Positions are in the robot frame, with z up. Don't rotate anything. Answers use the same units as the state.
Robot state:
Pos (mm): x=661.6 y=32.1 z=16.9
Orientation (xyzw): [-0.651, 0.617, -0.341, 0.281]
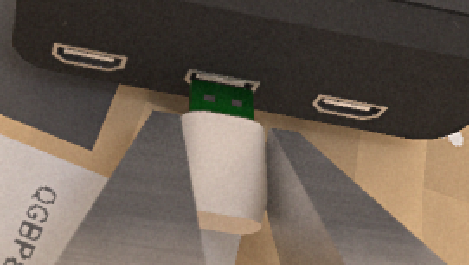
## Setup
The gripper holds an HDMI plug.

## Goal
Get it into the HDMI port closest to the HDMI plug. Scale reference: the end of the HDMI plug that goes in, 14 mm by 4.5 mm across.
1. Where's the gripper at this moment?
x=661.6 y=32.1 z=16.9

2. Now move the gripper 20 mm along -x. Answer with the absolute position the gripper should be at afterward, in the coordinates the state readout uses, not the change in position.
x=641.6 y=32.1 z=16.9
